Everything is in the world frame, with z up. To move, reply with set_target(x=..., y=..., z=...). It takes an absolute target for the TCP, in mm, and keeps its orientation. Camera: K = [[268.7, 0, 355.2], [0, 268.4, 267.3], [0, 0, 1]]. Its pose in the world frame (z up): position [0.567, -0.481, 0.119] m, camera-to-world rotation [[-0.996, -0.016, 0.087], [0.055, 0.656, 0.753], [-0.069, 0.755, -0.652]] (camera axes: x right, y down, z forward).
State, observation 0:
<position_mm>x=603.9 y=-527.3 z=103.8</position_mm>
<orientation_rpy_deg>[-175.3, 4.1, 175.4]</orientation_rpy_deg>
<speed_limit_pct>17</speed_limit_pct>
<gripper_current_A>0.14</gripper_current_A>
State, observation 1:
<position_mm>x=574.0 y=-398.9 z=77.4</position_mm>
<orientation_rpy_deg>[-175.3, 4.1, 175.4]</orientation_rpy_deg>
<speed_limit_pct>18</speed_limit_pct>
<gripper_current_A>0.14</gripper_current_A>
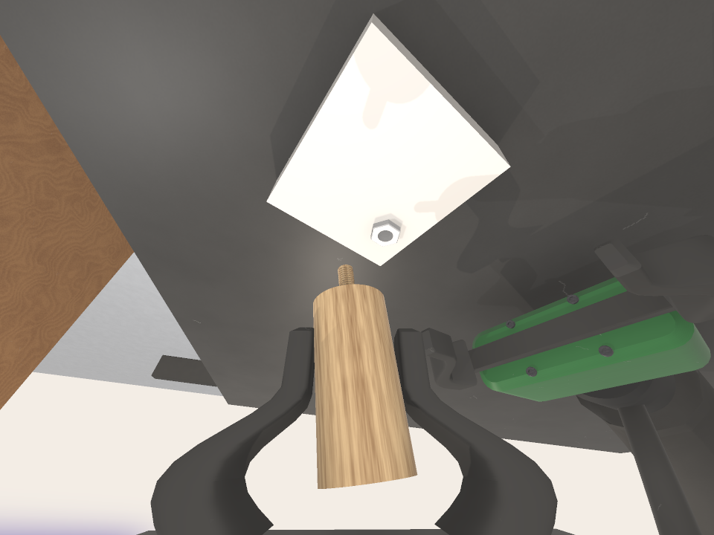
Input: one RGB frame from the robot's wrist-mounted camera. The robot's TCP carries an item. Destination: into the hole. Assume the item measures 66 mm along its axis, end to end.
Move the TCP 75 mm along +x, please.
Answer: set_target(x=649.0, y=-398.9, z=77.4)
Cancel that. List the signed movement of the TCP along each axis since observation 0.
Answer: x=-29.9 y=128.4 z=-26.4
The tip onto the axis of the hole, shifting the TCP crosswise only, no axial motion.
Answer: set_target(x=558.0, y=-389.5, z=77.4)
